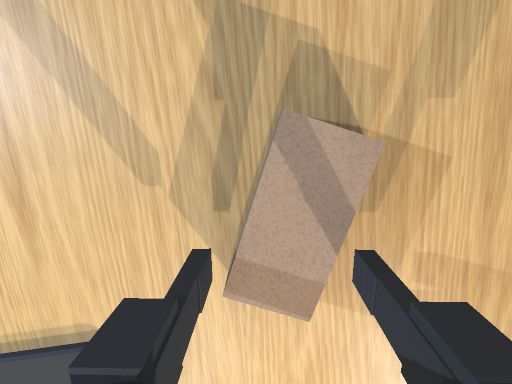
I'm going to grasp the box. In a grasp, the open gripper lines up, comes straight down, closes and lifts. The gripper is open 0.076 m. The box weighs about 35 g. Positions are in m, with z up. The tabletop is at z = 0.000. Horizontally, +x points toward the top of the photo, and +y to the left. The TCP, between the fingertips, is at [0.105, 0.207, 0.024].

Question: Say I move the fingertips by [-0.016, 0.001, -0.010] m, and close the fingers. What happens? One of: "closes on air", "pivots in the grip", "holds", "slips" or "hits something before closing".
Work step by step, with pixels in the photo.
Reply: Open fingertips: [214, 281] and [343, 282]
Their height above the table: 0.014 m
Way in: clear.
The fingers overlap it by 0.012 m from their tips.
Width at the pads: 0.056 m
Once gripped, the pads press on it about 10° from head-on.
Weight: about 35 g
Center of mass: [294, 217], 0.042 m horizontally from the middle of where it's gripped
The pads can hold that.
Answer: holds

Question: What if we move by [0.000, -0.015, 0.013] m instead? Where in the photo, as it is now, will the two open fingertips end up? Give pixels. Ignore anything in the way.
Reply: [237, 277] and [393, 279]

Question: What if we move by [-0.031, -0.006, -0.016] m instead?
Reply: [228, 296] and [351, 298]

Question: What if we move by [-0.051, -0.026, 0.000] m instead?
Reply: [259, 345] and [391, 347]

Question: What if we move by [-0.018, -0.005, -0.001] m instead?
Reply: [222, 293] and [359, 294]
